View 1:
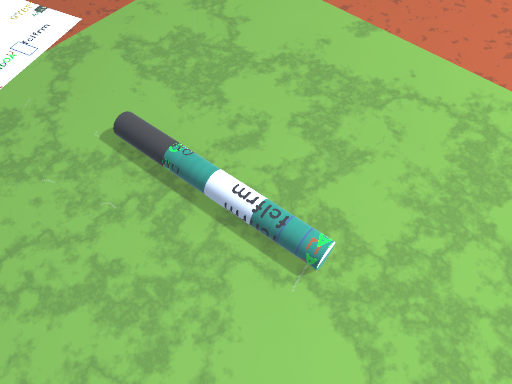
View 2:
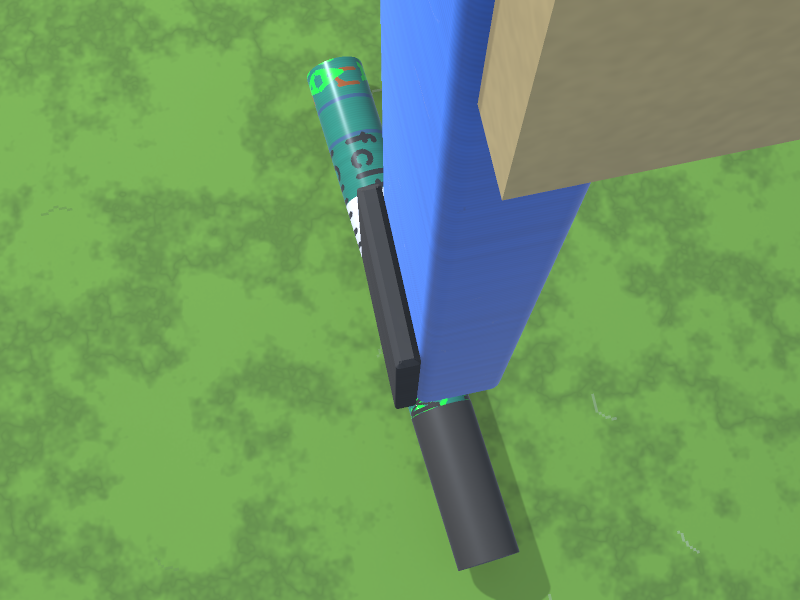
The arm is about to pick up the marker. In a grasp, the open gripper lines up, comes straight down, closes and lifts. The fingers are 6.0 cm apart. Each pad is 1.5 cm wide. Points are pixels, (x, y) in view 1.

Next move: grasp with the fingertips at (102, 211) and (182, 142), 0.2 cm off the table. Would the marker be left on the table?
No
